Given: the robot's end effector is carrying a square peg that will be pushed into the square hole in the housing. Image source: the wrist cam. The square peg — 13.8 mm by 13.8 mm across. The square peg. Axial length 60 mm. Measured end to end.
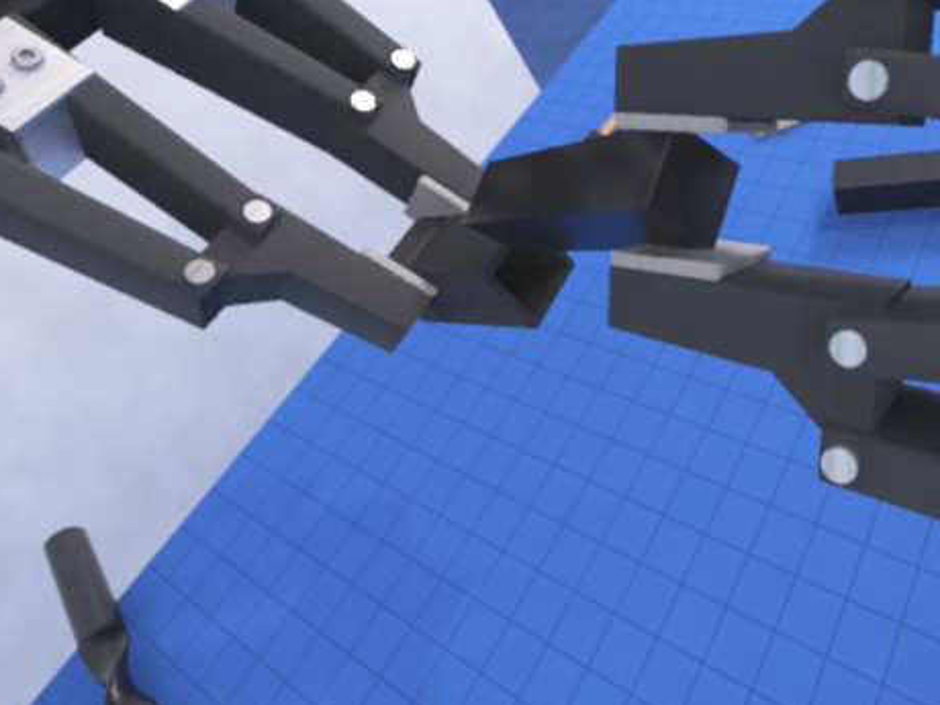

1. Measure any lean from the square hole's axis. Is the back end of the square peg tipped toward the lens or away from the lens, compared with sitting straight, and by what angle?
Toward the lens, 15°

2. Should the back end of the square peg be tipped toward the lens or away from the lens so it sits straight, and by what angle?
Away from the lens, 15°

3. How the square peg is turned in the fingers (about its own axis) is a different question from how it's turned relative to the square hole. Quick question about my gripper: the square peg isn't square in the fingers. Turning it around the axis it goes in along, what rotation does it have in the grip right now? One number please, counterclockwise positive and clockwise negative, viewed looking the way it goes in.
-28°

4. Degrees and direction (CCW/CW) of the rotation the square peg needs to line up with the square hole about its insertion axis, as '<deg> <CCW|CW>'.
16 CW

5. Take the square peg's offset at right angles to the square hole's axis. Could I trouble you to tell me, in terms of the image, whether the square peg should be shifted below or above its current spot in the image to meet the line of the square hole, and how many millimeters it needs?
Below, 13 mm

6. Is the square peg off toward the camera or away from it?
toward

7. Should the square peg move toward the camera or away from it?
away
